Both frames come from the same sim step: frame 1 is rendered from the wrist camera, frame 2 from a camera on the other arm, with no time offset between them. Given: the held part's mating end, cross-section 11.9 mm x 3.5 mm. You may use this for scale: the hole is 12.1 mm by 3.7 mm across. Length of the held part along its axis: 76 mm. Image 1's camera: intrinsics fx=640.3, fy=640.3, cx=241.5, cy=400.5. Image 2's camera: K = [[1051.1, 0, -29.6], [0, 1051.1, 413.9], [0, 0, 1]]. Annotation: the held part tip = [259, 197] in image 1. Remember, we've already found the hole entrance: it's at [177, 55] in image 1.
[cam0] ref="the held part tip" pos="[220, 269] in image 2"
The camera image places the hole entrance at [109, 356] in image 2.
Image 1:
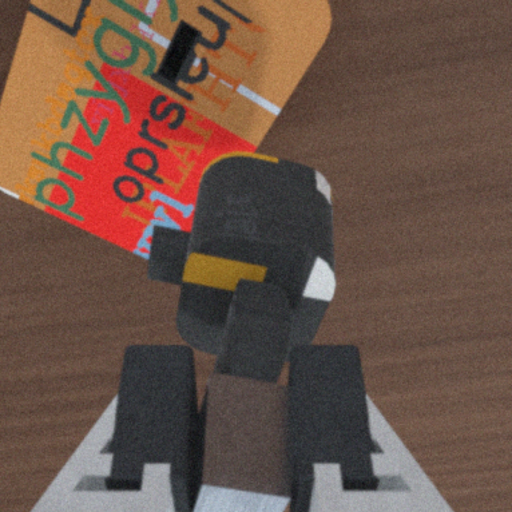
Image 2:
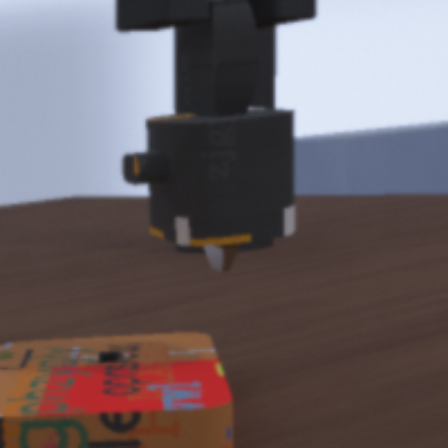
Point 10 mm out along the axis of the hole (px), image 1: [173, 74]
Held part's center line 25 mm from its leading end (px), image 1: [254, 274]
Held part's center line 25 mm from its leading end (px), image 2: [218, 156]
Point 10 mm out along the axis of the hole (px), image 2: [106, 316]
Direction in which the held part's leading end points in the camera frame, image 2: [0.09, 0.94, 0.33]
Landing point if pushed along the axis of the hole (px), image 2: [222, 358]
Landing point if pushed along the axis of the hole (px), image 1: [260, 149]
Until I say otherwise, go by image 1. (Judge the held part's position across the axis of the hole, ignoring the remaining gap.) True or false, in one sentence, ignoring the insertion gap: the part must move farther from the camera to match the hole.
False, it must not move farther from the camera.
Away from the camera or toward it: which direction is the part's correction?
Toward the camera.
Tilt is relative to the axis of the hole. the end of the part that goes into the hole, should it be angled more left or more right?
left
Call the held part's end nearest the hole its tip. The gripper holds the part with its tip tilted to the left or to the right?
The tip is tilted to the right.
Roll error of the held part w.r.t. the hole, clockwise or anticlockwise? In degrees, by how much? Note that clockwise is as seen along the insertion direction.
Anticlockwise, 19 deg
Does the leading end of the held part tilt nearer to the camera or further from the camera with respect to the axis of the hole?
Nearer
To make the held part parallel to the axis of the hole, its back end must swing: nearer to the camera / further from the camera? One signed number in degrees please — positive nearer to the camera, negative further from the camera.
4
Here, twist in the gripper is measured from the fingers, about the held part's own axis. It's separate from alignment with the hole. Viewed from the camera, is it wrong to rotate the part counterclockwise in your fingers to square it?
No
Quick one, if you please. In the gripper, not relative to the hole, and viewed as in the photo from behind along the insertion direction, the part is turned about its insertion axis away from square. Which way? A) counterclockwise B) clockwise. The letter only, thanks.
B
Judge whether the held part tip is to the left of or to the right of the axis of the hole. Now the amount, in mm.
Right, 20.8 mm
